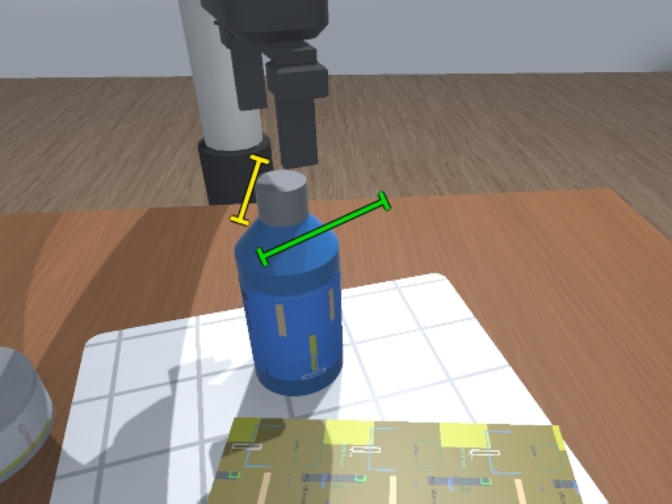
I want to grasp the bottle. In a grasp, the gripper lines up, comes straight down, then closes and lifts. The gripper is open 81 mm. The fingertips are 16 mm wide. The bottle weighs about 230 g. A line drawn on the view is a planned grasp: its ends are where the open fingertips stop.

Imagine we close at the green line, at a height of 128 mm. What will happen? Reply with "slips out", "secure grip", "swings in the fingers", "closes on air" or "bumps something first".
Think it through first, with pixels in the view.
Open fingertips: (262, 256) and (384, 201)
Way in: clear.
Between the pads: nothing. They close 18 mm to the side of it.
Answer: closes on air
